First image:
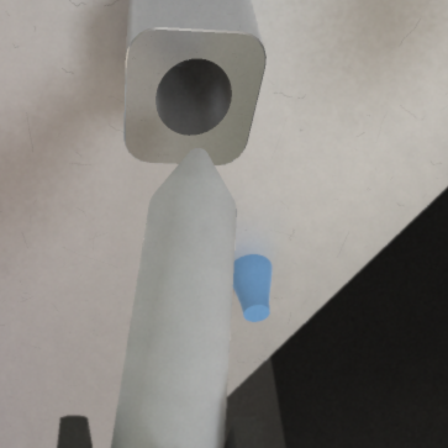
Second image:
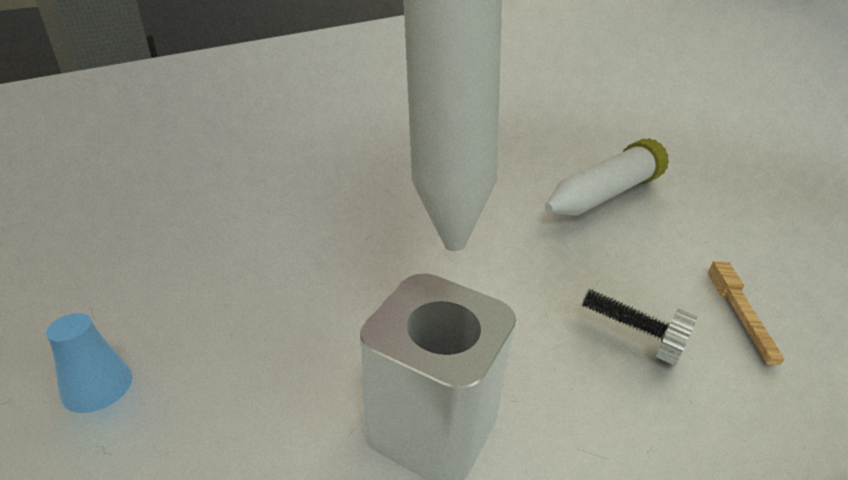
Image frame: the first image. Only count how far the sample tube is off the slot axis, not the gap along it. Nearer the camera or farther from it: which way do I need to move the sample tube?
Farther from it.
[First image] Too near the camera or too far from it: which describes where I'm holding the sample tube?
Too near the camera.
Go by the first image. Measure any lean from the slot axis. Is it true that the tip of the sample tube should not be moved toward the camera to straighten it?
Yes
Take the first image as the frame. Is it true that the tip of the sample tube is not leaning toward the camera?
No
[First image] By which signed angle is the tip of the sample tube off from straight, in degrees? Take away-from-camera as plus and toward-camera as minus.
-7°
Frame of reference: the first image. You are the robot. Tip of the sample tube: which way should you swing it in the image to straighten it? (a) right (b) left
b
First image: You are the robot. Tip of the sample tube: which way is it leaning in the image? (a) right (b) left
a
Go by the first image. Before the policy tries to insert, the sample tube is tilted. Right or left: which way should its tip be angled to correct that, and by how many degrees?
Left, 8 degrees
